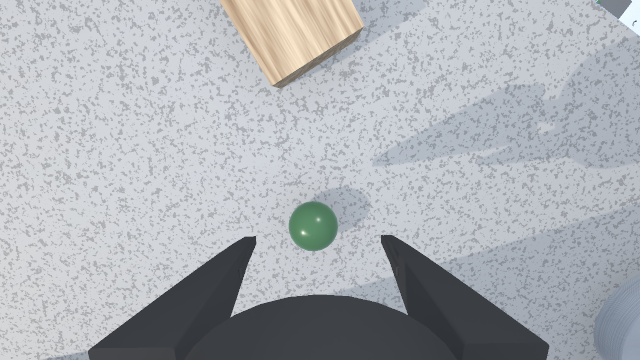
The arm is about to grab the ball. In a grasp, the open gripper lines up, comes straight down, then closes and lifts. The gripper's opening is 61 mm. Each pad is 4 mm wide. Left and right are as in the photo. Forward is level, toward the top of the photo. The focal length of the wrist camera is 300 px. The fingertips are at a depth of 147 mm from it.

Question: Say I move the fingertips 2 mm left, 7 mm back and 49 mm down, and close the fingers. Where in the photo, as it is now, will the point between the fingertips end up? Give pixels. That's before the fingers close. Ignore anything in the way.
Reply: (314, 215)

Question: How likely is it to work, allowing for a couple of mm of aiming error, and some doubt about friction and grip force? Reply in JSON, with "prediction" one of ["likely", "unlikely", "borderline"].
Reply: {"prediction": "borderline"}
